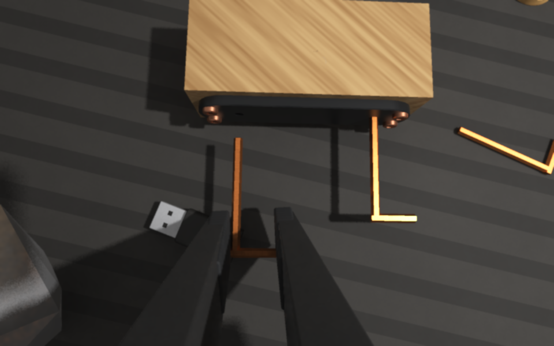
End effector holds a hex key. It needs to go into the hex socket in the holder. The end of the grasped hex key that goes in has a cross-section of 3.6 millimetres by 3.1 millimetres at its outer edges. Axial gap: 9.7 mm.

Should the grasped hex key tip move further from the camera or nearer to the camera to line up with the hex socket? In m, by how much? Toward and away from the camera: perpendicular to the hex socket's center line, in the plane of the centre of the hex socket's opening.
0.0000 m
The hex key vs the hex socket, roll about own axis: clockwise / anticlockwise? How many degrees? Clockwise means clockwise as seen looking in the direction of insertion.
Can't tell exactly from this view: probably between 9° clockwise and 42° anticlockwise. A closer look or another angle would help.
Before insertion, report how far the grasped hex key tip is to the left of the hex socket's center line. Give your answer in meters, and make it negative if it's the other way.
0.0000
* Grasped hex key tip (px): [238, 138]
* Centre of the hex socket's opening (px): [238, 114]
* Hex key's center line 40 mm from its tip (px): [235, 241]
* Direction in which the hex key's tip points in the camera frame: [0.01, -0.99, 0.15]
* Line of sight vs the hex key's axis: 77°
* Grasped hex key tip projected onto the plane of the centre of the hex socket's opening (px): [239, 114]
